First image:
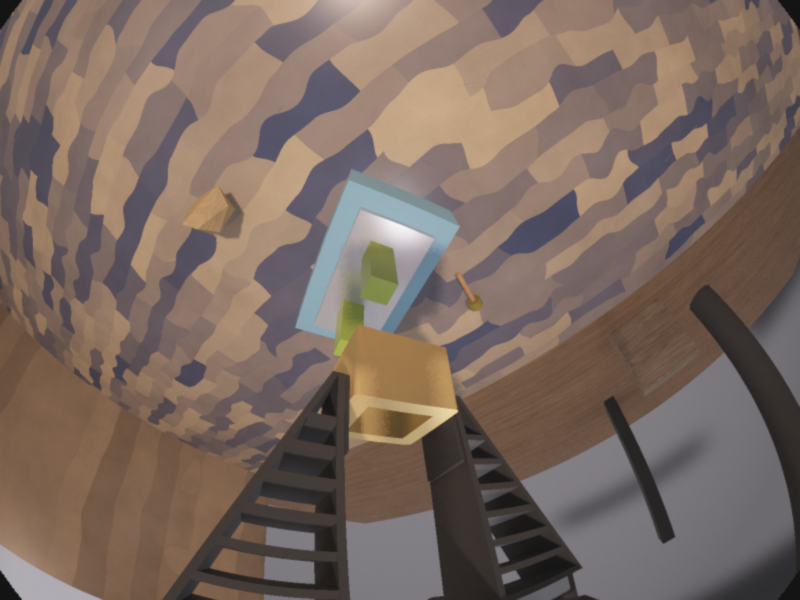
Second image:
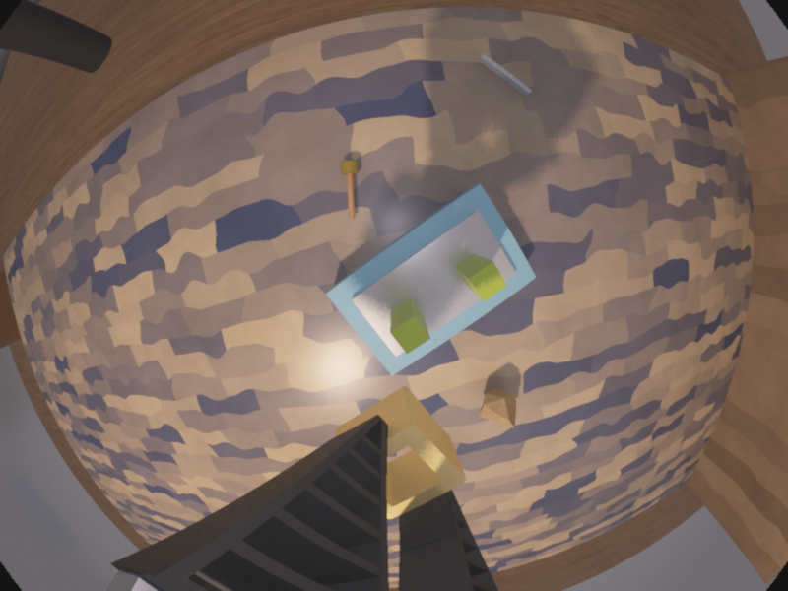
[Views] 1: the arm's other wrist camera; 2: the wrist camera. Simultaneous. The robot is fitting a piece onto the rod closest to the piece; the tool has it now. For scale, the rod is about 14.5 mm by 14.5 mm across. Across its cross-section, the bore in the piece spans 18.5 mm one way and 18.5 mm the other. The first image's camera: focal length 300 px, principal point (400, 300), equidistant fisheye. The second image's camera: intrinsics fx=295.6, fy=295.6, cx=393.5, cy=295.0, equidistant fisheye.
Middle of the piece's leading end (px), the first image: (385, 362)
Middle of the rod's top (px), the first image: (379, 291)
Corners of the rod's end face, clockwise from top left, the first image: (371, 275), (398, 284), (386, 305), (360, 297)
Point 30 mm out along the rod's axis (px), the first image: (381, 334)
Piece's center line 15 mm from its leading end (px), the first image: (386, 405)
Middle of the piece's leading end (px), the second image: (394, 435)
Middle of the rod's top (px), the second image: (410, 335)
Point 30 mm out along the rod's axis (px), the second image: (414, 363)
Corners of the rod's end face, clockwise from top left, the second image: (390, 332), (414, 316), (430, 338), (406, 354)
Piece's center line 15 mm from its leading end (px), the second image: (398, 465)
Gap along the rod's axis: 58.2 mm
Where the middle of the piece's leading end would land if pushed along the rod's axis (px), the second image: (394, 360)
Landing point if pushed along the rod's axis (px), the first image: (379, 264)

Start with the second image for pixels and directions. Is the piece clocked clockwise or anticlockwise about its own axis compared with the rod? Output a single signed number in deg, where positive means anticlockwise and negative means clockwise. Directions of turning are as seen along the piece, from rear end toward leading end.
0

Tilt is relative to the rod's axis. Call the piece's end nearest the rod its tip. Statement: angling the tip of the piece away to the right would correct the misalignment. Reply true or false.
true

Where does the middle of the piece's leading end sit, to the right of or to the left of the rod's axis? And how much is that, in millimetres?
8.9 mm left

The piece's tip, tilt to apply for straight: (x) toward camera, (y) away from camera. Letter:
x

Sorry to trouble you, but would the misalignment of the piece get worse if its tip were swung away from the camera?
Yes

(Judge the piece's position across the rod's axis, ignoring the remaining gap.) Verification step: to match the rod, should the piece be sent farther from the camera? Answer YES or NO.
NO
